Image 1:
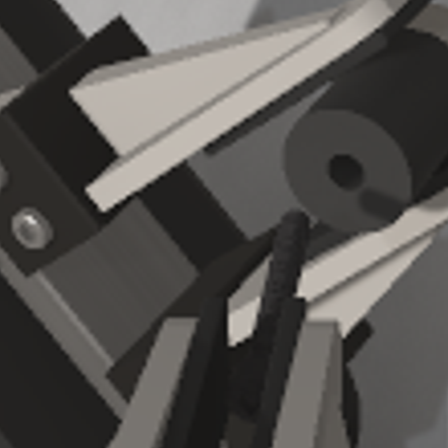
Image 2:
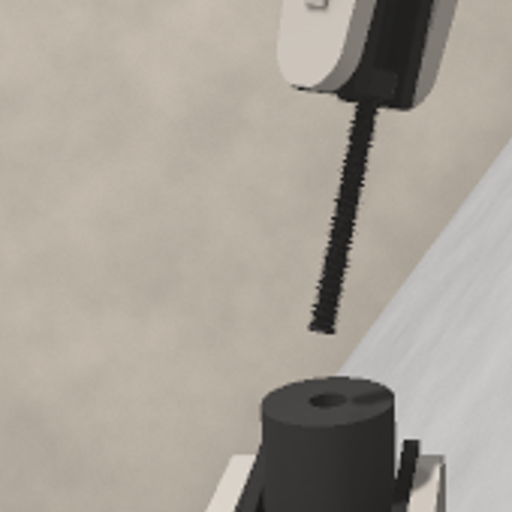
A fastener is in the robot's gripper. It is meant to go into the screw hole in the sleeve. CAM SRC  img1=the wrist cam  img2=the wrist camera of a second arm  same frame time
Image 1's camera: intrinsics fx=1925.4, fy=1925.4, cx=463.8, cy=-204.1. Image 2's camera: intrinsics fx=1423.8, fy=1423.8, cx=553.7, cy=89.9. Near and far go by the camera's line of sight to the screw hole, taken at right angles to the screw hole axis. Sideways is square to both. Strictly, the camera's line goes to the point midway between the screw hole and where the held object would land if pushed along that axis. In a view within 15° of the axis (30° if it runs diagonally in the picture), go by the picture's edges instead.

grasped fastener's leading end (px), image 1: (296, 222)
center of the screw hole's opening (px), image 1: (346, 172)
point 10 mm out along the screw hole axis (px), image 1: (301, 226)
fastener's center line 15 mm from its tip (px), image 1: (274, 316)
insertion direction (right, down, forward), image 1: [0.35, -0.32, 0.88]
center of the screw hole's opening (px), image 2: (328, 400)
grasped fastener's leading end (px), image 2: (321, 331)
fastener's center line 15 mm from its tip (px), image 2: (351, 181)
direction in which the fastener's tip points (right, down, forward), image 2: [-0.19, 0.98, -0.10]
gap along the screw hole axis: 8 mm
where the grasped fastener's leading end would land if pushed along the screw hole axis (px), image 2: (323, 407)
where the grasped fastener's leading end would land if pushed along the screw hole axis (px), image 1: (331, 179)
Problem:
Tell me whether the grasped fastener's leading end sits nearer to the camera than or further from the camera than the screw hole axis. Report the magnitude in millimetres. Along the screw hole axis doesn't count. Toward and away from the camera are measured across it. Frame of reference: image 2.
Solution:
2 mm nearer
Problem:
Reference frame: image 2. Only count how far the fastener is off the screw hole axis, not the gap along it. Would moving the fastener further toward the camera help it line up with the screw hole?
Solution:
No
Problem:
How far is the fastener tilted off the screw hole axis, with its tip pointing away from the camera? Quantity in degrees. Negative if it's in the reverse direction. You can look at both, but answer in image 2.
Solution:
-13
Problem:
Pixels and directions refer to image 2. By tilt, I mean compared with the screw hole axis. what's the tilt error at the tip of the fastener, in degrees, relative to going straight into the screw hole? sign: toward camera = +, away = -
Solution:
+13°
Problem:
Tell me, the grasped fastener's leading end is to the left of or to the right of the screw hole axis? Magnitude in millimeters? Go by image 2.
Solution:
1 mm left
